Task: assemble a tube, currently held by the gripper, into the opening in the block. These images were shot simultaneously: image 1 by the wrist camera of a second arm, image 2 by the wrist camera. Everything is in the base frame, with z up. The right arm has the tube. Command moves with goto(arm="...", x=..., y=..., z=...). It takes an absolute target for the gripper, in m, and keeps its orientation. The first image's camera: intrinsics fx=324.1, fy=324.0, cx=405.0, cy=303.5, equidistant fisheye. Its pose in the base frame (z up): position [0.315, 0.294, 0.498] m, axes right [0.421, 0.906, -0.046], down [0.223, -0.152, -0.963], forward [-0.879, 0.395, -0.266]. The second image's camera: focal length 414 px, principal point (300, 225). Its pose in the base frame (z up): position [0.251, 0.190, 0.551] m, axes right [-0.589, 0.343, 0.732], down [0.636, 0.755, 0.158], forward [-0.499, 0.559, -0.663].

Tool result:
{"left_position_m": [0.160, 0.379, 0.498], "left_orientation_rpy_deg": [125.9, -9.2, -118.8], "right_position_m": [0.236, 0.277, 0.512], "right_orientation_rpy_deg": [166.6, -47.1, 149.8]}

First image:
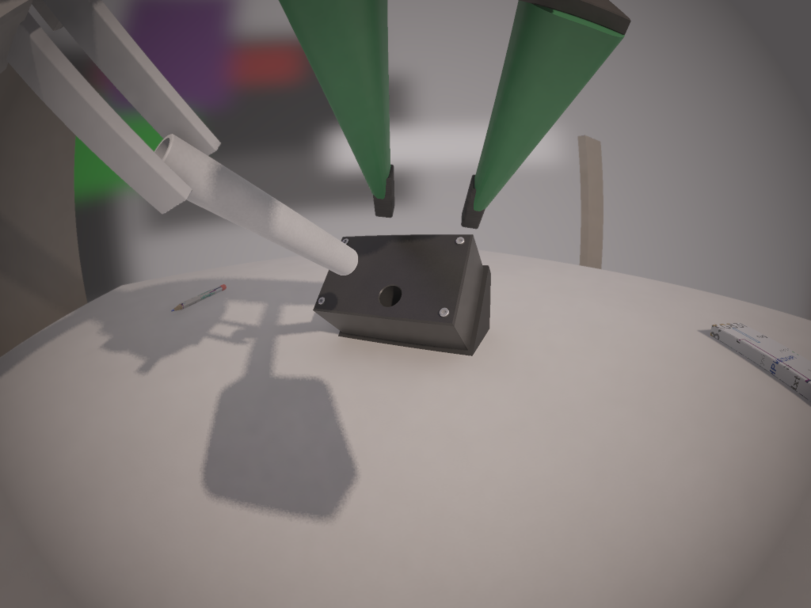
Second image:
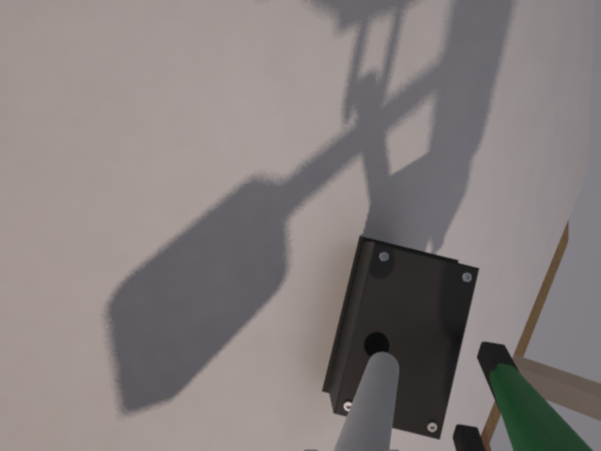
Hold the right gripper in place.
goto(arm="right", x=0.236, y=0.277, z=0.512)
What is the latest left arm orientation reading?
[125.9, -9.2, -118.8]
